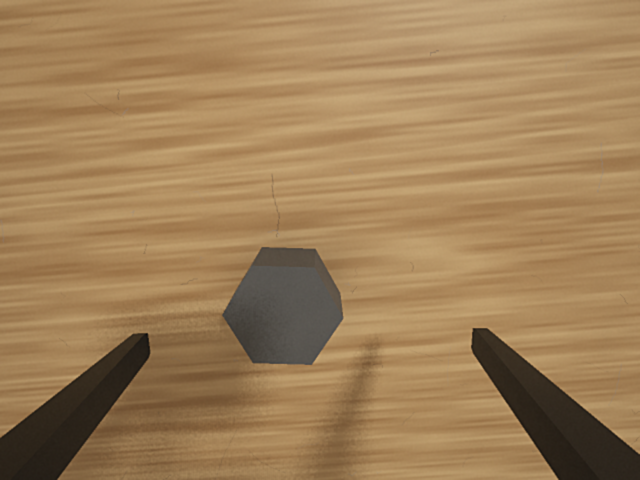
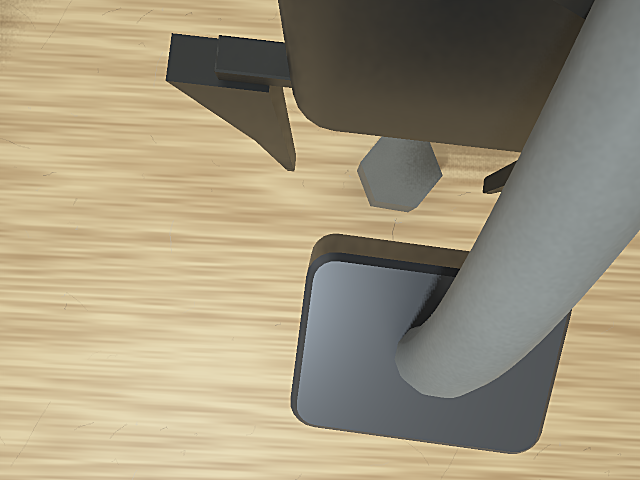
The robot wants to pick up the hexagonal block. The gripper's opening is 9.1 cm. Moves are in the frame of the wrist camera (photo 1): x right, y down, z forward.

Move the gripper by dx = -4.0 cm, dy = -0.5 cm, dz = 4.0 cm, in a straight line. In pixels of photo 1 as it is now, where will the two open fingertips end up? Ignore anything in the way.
(87, 305) and (328, 301)

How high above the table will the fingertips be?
3.3 cm

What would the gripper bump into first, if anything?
Nothing

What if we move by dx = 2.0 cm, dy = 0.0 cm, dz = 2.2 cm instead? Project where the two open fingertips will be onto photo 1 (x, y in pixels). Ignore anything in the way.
(236, 327) and (509, 322)

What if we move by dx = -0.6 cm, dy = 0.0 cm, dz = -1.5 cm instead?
(100, 357) and (469, 352)
